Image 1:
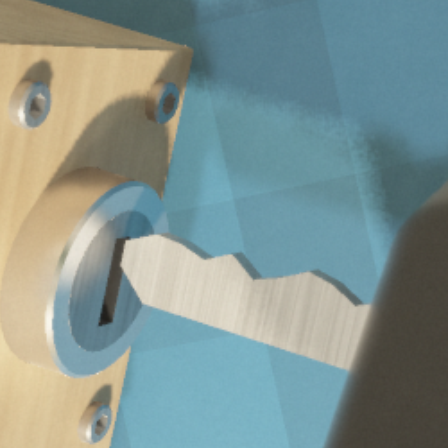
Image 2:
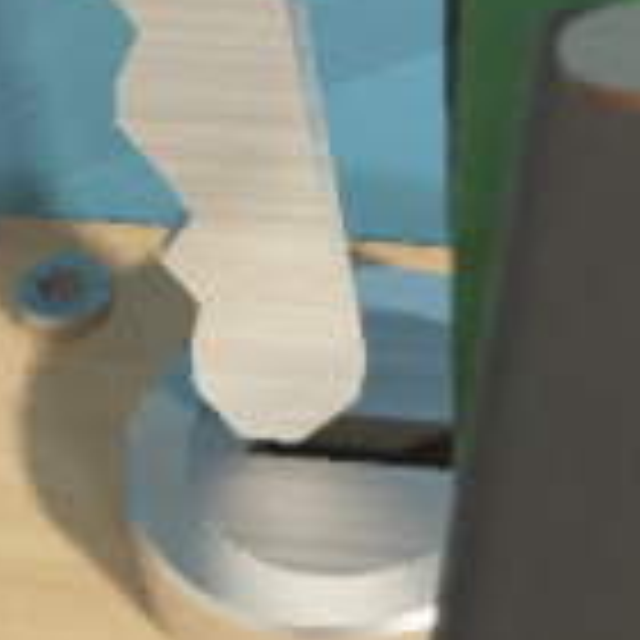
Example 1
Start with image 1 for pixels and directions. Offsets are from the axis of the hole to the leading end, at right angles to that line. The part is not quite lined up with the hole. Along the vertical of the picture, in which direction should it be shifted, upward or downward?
Downward

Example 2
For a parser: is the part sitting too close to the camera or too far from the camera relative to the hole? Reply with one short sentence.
It is too close to the camera.
